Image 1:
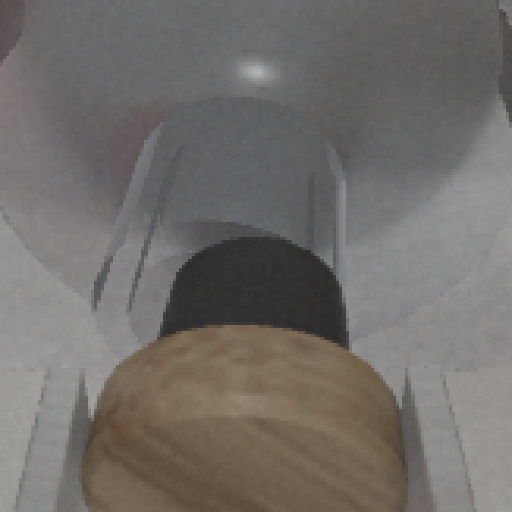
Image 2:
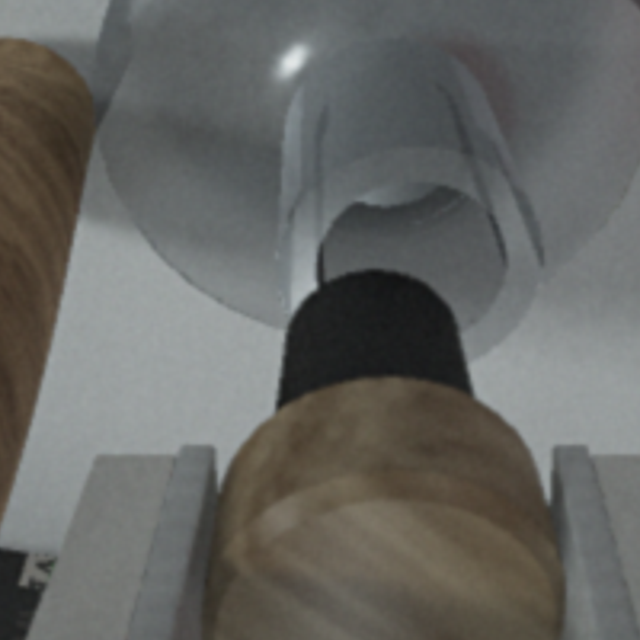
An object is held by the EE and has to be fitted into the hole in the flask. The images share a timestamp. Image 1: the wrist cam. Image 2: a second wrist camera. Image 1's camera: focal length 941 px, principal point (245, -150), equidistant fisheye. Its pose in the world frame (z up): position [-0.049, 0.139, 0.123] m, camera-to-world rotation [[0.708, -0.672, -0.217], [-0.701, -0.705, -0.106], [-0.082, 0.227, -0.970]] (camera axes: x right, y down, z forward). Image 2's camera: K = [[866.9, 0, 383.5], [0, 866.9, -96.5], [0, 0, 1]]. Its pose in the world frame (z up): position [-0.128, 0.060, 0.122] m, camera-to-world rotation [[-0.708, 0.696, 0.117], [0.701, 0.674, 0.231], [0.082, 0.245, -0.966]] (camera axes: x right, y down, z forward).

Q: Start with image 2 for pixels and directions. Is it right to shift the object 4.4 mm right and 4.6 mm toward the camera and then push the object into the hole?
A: Yes. It's already straight, so go ahead.
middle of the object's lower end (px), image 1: (256, 304)
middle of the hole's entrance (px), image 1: (218, 319)
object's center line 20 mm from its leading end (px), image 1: (244, 473)
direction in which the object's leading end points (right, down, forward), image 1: [0.05, -0.22, 0.97]
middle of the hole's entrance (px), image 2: (412, 267)
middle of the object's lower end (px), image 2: (372, 344)
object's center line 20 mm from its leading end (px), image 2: (384, 574)
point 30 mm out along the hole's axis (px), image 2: (472, 615)
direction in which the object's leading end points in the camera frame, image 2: [-0.05, -0.26, 0.96]
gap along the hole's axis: 3.2 mm
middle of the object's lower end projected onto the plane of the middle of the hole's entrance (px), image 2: (369, 318)
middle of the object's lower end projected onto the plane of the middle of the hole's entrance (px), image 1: (259, 282)
